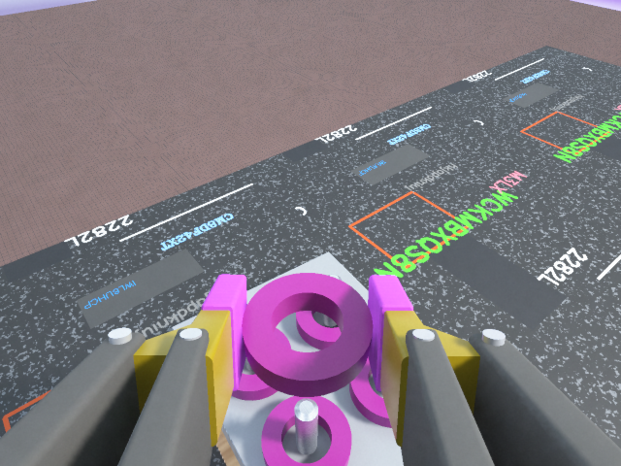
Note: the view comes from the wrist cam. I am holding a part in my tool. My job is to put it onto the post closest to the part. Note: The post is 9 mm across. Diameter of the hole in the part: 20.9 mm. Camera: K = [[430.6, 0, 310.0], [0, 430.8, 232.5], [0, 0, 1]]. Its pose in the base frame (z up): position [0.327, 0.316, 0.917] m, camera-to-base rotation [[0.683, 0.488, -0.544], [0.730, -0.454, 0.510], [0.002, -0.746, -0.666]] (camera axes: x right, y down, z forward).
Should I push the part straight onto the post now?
Yes. It's lined up and straight, so push it straight on.

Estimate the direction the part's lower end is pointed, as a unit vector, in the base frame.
[0.00, 0.00, -1.00]

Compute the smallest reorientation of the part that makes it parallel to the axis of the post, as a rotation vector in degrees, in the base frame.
[0, 0, 0]

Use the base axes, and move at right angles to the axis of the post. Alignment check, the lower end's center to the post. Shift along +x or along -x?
-x

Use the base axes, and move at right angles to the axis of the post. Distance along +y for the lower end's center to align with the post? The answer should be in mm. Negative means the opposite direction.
+0.5

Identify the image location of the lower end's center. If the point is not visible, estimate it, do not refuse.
(307, 338)

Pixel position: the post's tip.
(306, 407)

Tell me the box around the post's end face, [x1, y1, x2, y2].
[299, 400, 313, 414]

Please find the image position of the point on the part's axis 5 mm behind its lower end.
(307, 328)

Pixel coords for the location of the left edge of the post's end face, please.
(299, 407)

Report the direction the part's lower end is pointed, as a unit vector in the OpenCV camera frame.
[-0.01, 0.75, 0.67]

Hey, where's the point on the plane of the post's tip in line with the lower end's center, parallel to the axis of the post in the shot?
(307, 410)

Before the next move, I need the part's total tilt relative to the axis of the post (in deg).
0°
